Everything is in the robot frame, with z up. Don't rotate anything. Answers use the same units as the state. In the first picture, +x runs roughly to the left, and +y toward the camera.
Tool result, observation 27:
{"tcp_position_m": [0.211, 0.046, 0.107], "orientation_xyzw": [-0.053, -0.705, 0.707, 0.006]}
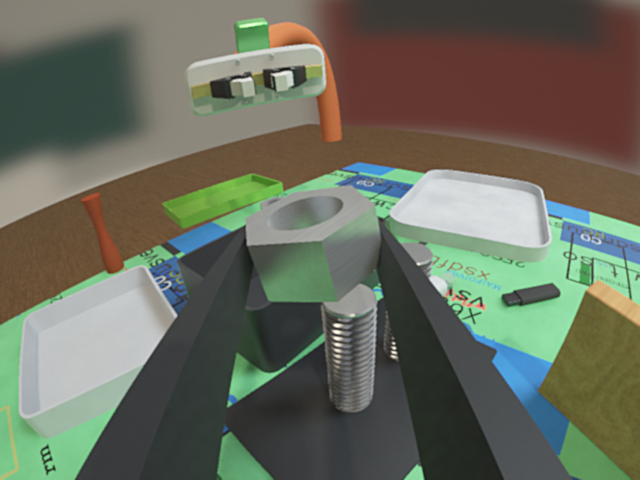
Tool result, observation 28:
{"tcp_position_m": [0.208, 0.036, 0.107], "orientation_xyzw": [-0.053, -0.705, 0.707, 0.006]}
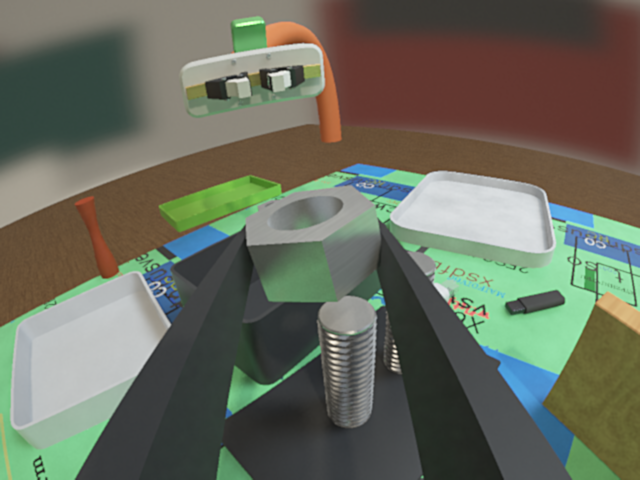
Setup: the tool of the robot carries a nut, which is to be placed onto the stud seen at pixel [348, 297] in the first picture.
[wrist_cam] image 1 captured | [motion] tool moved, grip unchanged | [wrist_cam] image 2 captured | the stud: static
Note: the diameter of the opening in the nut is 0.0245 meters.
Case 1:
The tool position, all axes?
[0.208, 0.036, 0.107]
